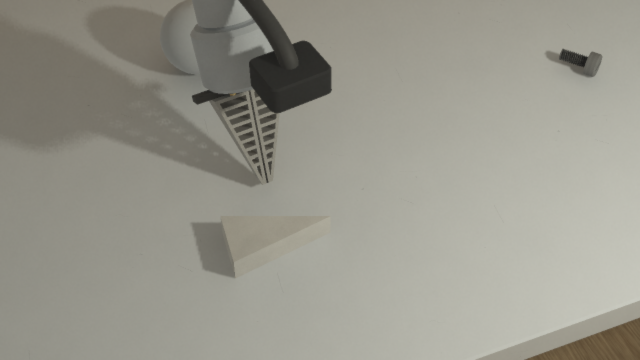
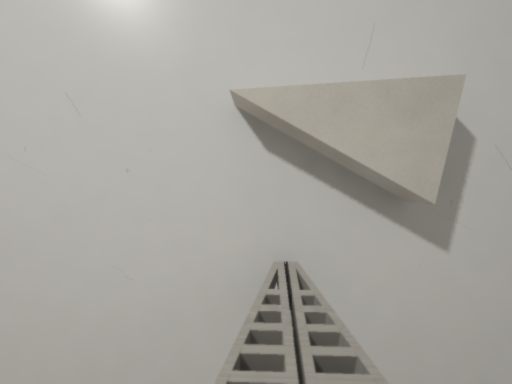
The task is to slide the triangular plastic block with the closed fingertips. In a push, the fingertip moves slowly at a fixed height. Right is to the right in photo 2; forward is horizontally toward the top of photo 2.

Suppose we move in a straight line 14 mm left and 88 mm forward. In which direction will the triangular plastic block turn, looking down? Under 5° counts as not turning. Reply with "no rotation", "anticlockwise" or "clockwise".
clockwise
